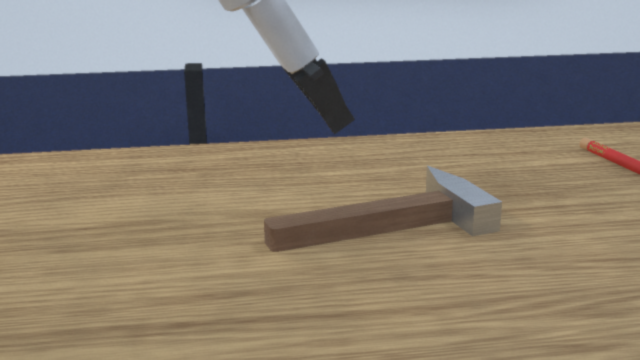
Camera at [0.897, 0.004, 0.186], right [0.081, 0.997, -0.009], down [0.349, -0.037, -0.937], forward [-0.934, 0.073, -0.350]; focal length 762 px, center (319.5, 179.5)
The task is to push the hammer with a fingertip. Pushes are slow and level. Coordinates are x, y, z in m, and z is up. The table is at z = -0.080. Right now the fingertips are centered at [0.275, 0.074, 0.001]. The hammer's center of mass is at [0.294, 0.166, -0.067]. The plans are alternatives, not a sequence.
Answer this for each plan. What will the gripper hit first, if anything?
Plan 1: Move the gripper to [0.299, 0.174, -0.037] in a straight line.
Nothing
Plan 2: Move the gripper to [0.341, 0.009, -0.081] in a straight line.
The hammer
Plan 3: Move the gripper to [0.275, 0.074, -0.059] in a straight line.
Nothing
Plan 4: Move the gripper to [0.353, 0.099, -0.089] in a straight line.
The hammer
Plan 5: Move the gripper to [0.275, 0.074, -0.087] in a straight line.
The table
